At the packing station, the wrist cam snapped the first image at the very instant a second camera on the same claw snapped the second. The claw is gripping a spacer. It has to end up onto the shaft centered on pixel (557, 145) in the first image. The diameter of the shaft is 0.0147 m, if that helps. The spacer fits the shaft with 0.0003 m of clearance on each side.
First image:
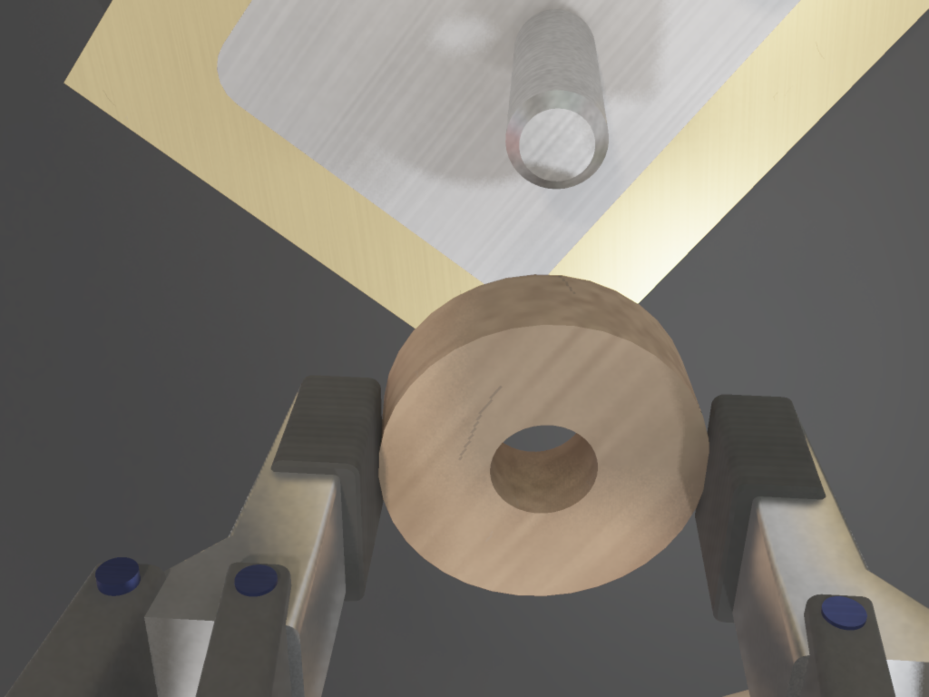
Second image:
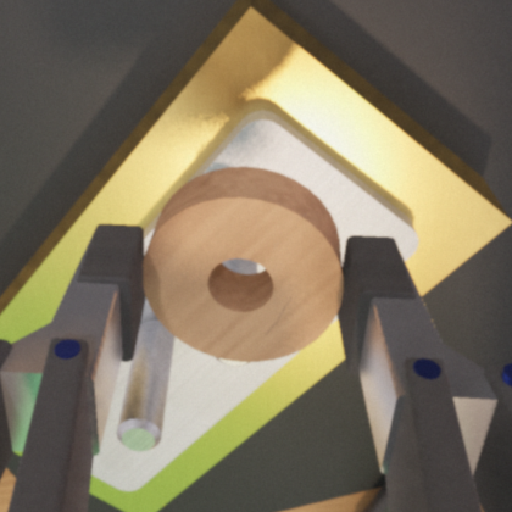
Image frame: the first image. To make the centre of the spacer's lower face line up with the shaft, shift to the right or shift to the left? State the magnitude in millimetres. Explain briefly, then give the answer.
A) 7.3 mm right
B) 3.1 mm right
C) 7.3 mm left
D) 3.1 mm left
Leading end at [535, 410], shaft at [557, 145]
Gap along the axis ≈ 6.8 mm
Pushed straight on, it lands at [536, 387]
Its miss has a component of 20.8 px to the left
Scale that way ≈ 6.67 px/mm
Offset = 20.8 / 6.67 = 3.1 mm
Answer: B
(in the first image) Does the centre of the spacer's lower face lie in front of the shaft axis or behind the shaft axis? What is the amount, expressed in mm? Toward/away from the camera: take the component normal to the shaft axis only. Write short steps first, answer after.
The first image: leading end at [535, 410], shaft at [557, 145]
The second image: leading end at [245, 249], shaft at [235, 352]
Let g be the gap along the axis, d the offset away from the first image's camera, and s the offset to the right in the first image
s ≈ -3.1 mm
In the first image it looks 40.0 mm out along the axis: 0.33 g + 0.94 d + 0.03 s = 40.0
In the second image it looks -25.5 mm out along the axis: 0.67 g - 0.75 d + 0.02 s = -25.5
Solving: g = 7.0 mm, d = 40.2 mm
Answer: behind, 40.2 mm
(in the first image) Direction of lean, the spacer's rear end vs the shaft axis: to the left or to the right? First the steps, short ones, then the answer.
Leading end at [535, 410]
10 mm back along its center line: [540, 447]
If it were straight, that would be at [535, 447]
The difference has a component of 5.5 px to the right
At about 6.85 px/mm, that's 5.5 / 6.85 = 0.8 mm
Its rear end leans asin(0.8 / 10) = 5° that way, so its leading end points to the left
Answer: right
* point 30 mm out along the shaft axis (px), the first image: [559, 230]
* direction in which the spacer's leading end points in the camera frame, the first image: [-0.02, -0.49, 0.87]
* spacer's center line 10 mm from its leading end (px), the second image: [242, 272]
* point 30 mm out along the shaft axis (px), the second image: [233, 432]
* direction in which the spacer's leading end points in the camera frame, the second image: [0.14, -0.49, 0.86]
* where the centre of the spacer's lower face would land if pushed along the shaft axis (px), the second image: [245, 234]
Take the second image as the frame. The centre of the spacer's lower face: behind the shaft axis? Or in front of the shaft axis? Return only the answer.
in front
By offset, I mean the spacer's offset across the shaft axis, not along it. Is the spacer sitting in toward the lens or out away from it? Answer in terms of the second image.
in
